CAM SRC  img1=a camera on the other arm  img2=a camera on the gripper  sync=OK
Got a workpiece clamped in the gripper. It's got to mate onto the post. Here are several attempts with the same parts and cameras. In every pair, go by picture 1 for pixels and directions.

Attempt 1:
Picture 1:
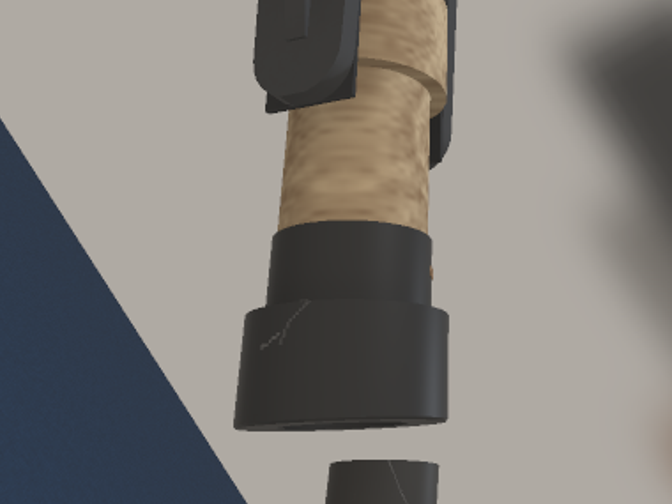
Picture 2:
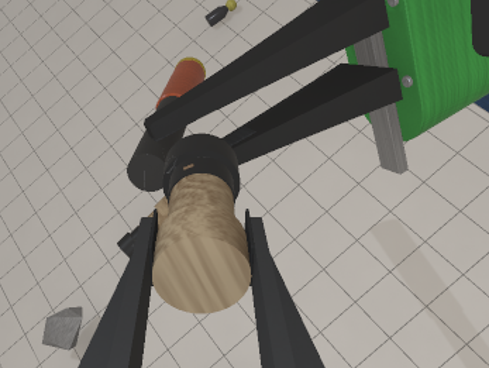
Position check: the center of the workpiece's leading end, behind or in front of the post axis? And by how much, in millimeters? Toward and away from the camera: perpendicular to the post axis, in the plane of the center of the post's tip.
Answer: in front, 20 mm
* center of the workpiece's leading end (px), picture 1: [343, 425]
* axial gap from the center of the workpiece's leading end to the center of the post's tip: 3 mm

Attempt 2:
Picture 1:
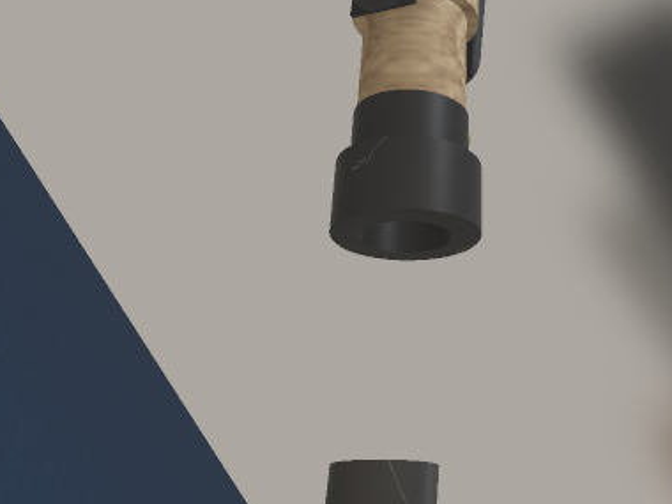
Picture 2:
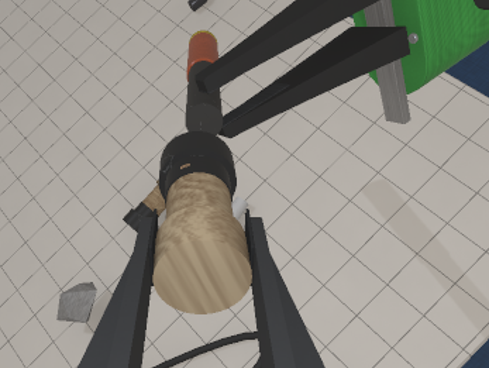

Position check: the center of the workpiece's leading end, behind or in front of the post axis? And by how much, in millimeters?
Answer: behind, 3 mm
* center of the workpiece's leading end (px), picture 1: [406, 237]
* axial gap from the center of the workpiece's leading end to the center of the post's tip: 38 mm
